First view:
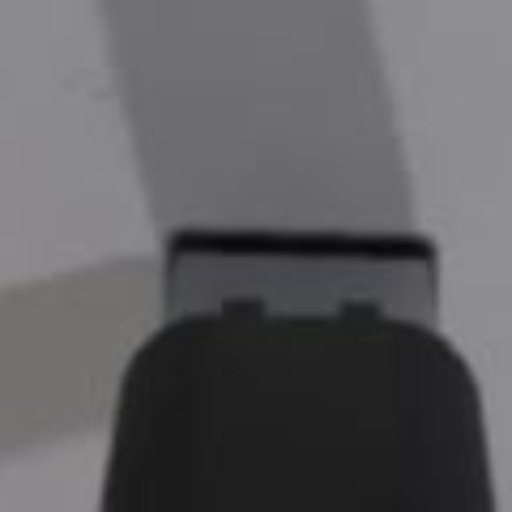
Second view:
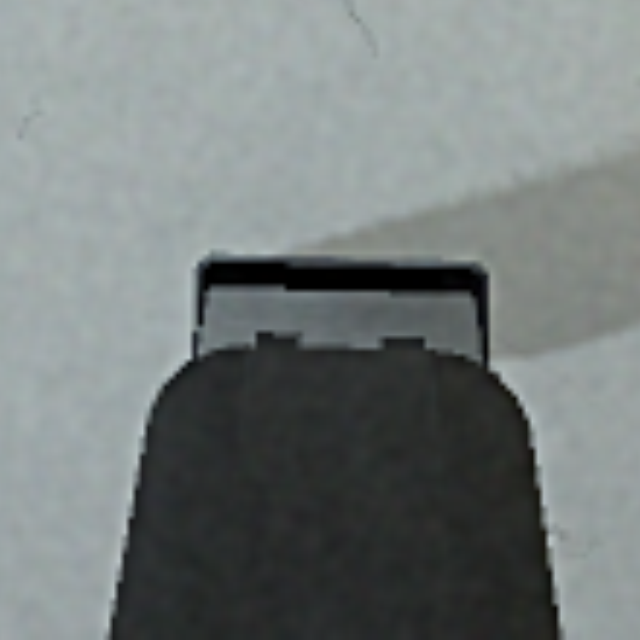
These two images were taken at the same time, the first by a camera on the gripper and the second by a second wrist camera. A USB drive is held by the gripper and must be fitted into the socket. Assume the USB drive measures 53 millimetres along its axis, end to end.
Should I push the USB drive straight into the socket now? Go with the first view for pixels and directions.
Yes. It's lined up and straight, so push it straight in.
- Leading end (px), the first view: (301, 302)
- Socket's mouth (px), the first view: (301, 290)
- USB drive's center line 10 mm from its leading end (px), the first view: (299, 407)
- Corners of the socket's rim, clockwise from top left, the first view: (170, 232), (433, 240), (432, 348), (168, 340)
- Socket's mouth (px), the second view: (341, 322)
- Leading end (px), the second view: (340, 339)
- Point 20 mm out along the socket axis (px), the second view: (337, 552)
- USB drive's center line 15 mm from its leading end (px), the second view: (337, 508)
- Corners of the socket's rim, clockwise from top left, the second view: (201, 260), (483, 268), (481, 384), (199, 376)
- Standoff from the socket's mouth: 1 mm
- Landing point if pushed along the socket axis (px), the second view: (340, 324)
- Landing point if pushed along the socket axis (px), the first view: (301, 288)
